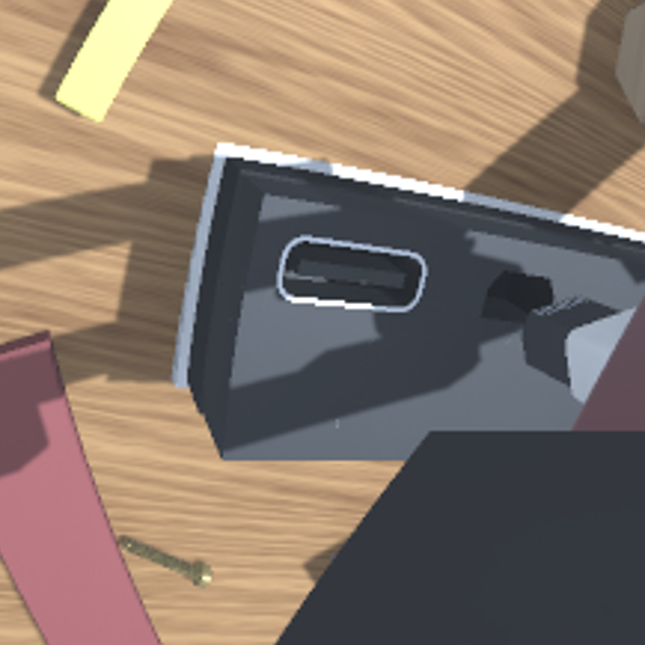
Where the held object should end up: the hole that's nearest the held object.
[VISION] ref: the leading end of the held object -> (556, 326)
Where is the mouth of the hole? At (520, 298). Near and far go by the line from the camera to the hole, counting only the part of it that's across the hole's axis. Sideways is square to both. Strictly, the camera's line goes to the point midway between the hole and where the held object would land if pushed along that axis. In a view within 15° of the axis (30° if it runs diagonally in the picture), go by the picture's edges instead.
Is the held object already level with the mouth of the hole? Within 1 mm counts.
no

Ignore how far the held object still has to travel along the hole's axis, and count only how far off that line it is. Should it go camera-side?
Yes.

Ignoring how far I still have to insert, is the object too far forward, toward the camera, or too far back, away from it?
It's too far back.

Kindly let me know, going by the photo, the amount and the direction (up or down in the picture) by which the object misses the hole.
Down, 0.8 mm

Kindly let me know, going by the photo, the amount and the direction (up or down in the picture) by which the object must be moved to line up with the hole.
Up, 0.8 mm

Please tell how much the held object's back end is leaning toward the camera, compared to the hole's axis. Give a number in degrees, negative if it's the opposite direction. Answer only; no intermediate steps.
4
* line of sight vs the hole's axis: 35°
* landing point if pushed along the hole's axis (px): (529, 309)
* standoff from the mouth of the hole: 0.0095 m
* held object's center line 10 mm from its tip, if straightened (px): (589, 347)

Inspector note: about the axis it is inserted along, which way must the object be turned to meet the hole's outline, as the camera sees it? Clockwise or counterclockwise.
clockwise
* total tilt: 6°
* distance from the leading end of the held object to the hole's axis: 0.0030 m
